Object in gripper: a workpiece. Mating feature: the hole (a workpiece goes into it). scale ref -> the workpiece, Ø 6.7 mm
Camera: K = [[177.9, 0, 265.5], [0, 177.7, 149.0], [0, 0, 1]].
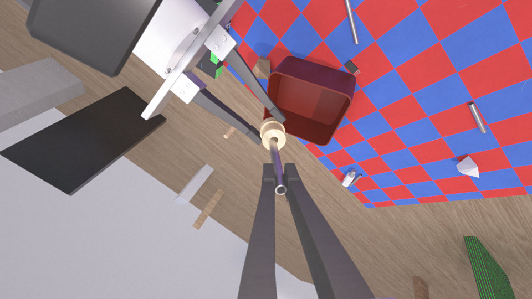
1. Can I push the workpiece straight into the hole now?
No. Shift the workpiece 2 mm right and 1 mm toward the camera. Then guide it straight in.
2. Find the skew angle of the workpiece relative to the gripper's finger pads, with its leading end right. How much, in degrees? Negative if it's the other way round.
0
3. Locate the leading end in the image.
(272, 142)
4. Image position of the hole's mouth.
(274, 140)
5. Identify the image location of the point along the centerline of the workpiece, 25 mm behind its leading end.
(275, 157)
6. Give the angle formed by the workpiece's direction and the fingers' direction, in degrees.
0
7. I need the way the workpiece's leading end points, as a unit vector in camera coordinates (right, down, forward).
[-0.04, -0.48, 0.88]
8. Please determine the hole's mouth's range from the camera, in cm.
15.0 cm
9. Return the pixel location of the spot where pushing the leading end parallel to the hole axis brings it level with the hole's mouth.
(272, 142)
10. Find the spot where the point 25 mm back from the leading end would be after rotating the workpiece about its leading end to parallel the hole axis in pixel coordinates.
(275, 157)
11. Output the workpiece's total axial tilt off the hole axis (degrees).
0
